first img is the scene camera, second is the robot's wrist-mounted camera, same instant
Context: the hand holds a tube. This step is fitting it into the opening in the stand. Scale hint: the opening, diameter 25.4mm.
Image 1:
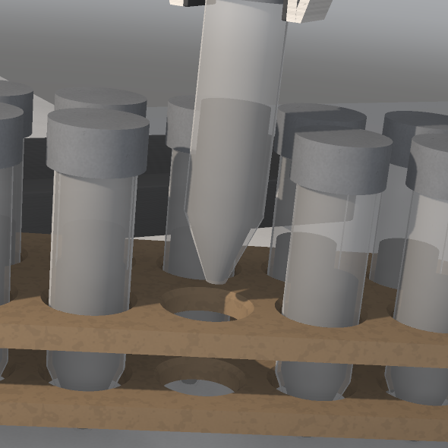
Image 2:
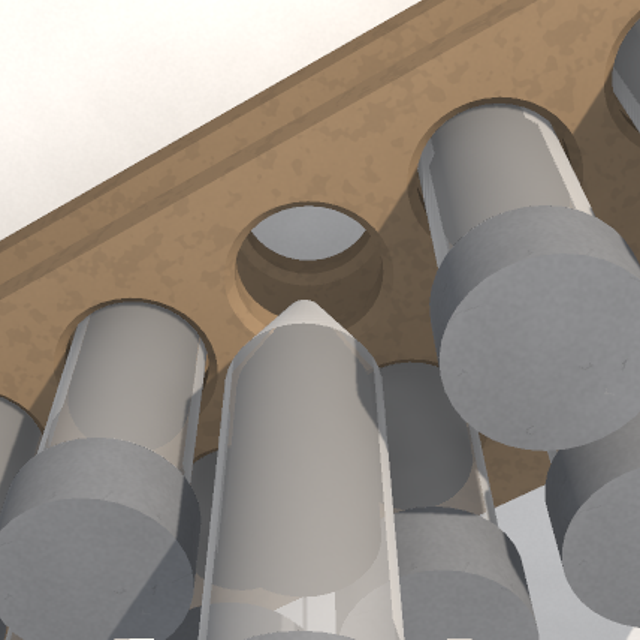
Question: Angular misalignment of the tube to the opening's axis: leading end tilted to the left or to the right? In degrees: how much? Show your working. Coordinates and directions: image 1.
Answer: Leading end at [215, 281]
50 mm back along its center line: [234, 118]
If it were straight, that would be at [231, 118]
The difference has a component of 3.5 px to the right
At about 3.46 px/mm, that's 3.5 / 3.46 = 1.0 mm
Its tail end leans asin(1.0 / 50) = 1° that way, so its leading end points to the left
Answer: 1° left
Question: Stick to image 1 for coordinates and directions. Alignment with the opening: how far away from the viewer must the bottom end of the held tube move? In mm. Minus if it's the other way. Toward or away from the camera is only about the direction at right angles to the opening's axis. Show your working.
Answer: Image 1: leading end at [215, 281], opening at [206, 303]
Image 2: leading end at [304, 315], opening at [308, 278]
Let g be the gap along the axis, d the offset away from image 1's camera, and s the offset to the right in image 1
s ≈ 2.1 mm
In image 1 it looks 7.0 mm out along the axis: 0.93 g + 0.36 d = 7.0
In image 2 it looks 6.1 mm out along the axis: 0.47 g + 0.81 d + 0.36 s = 6.1
Solving: g = 6.4 mm, d = 2.9 mm
Answer: -2.9
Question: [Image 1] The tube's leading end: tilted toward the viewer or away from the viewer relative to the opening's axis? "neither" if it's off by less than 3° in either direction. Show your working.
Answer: If it were straight, the tube would be seen about 70° from end-on
It's seen about 72° from end-on
Its tail end leans 72 - 70 = 2° away from the viewer, so its leading end points toward the viewer
Answer: neither
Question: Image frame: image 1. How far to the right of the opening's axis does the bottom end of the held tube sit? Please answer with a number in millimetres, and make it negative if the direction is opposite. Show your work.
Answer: Leading end at [215, 281], opening at [206, 303]
Gap along the axis ≈ 6.4 mm
Pushed straight in, it lands at [214, 300]
Its miss has a component of 7.0 px to the right
Scale that way ≈ 3.29 px/mm
Offset = 7.0 / 3.29 = 2.1 mm
Answer: 2.1
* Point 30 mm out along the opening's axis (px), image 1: [215, 208]
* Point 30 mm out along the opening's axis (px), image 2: [309, 374]
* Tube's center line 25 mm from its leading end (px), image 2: [303, 404]
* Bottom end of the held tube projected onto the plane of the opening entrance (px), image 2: [304, 296]
